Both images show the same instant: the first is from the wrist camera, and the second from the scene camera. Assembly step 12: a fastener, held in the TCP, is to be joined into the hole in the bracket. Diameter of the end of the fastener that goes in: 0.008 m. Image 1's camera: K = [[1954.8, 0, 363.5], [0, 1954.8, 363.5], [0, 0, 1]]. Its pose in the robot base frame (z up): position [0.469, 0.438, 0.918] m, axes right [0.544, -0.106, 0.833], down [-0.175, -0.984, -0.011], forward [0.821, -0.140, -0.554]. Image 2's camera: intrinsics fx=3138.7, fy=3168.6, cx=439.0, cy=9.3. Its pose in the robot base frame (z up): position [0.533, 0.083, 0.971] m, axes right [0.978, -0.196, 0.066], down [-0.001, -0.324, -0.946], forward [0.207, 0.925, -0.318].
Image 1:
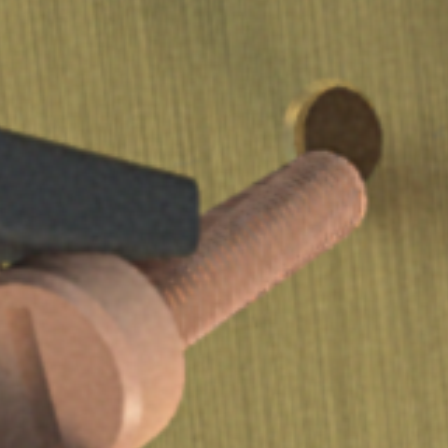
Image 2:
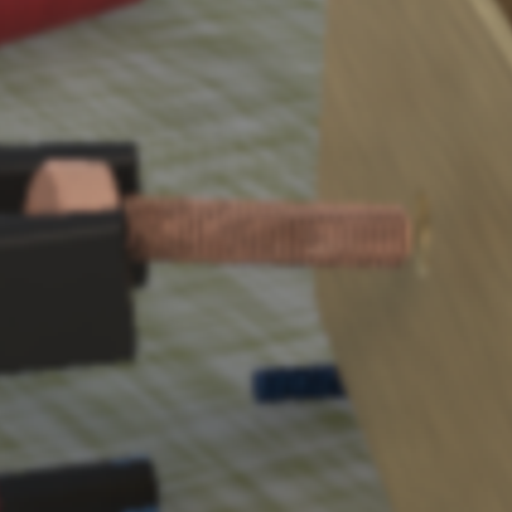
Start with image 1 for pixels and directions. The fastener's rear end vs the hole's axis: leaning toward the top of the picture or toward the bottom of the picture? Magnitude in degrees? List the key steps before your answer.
Tip at (326, 194)
30 mm back along its center line: (151, 307)
If it were straight, that would be at (96, 236)
The difference has a component of 78.1 px toward the bottom of the picture
At about 13.77 px/mm, that's 78.1 / 13.77 = 5.7 mm
Its rear end leans asin(5.7 / 30) = 11° that way, so its tip points toward the top of the picture
Answer: down, 11°

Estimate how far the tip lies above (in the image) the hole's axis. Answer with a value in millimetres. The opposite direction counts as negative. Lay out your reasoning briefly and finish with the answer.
Tip at (326, 194), hole at (332, 139)
Gap along the axis ≈ 3.7 mm
Pushed straight in, it lands at (349, 189)
Its miss has a component of 52.3 px toward the bottom of the picture
Scale that way ≈ 11.54 px/mm
Offset = 52.3 / 11.54 = 4.5 mm
Answer: -4.5

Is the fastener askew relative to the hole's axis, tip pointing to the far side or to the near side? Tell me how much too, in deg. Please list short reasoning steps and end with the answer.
Tip at (326, 194)
30 mm back along its center line: (151, 307)
If it were straight, that would be at (96, 236)
The difference has a component of 35.1 px to the near side
At about 10.47 px/mm, that's 35.1 / 10.47 = 3.4 mm
Its rear end leans asin(3.4 / 30) = 7° that way, so its tip points to the far side
Answer: far side, 7°

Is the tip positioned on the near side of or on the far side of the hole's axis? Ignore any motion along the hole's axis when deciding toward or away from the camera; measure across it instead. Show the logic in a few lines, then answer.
Image 1: tip at (326, 194), hole at (332, 139)
Image 2: tip at (399, 237), hole at (421, 232)
Let g be the gap along the axis, d the offset away from image 1's camera, and s the offset downward in image 1
s ≈ 4.5 mm
In image 1 it looks 1.2 mm out along the axis: 0.56 g + 0.83 d - 0.02 s = 1.2
In image 2 it looks 2.7 mm out along the axis: 0.98 g + 0.07 d - 0.19 s = 2.7
Solving: g = 3.7 mm, d = -0.9 mm
Answer: near side

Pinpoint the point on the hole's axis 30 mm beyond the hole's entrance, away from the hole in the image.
(108, 172)

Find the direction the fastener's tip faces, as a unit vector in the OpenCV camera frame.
[0.41, -0.35, 0.84]

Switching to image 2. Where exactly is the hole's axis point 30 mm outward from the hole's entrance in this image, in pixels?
(179, 236)

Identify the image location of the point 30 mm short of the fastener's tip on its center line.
(166, 230)

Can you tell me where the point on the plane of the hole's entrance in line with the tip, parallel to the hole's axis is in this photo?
(428, 237)

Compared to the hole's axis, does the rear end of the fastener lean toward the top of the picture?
yes

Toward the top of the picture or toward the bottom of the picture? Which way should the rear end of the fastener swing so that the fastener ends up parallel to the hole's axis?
down
